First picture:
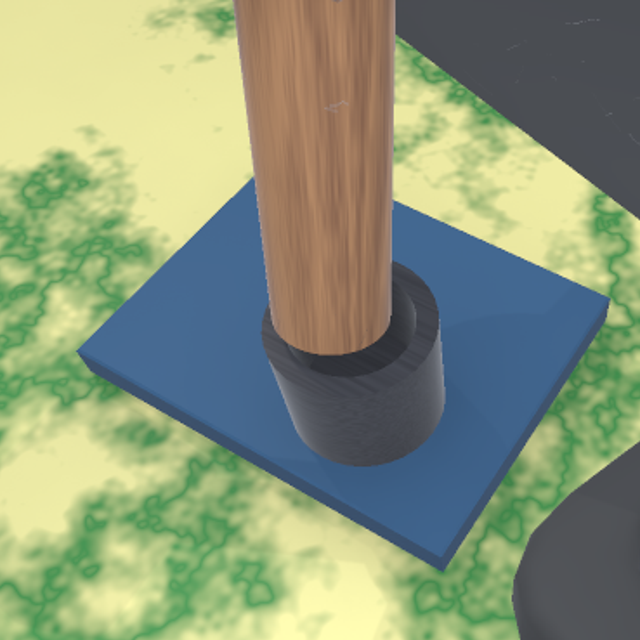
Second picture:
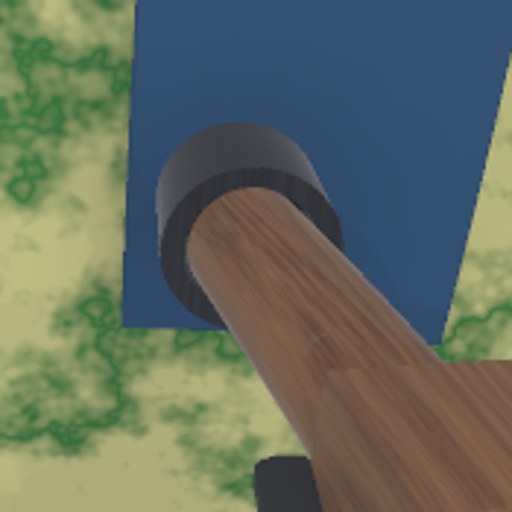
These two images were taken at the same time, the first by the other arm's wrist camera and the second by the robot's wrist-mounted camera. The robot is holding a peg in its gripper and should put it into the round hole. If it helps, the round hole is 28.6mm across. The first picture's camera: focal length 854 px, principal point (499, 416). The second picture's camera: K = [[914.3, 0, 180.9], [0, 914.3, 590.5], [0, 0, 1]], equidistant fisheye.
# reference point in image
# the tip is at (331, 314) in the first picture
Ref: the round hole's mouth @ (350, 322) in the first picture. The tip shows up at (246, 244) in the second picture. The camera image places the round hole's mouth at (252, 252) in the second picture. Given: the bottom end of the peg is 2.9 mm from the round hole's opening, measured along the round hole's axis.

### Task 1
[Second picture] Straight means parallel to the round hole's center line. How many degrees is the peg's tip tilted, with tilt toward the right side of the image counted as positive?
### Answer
-12°
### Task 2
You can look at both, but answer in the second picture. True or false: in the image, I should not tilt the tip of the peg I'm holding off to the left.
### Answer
True
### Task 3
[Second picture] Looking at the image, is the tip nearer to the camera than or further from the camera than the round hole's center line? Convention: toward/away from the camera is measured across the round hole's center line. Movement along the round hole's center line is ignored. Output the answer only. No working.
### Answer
Nearer
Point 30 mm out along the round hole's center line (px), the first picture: (329, 226)
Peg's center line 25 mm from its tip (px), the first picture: (326, 216)
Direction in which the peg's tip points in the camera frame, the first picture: [-0.11, 0.66, 0.74]
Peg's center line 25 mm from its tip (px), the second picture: (290, 298)
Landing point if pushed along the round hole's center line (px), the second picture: (245, 238)
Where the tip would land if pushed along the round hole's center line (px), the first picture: (333, 322)
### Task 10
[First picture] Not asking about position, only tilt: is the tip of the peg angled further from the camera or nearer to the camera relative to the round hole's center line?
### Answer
Nearer
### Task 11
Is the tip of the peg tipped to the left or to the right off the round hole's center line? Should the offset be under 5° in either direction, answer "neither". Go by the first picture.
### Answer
Left
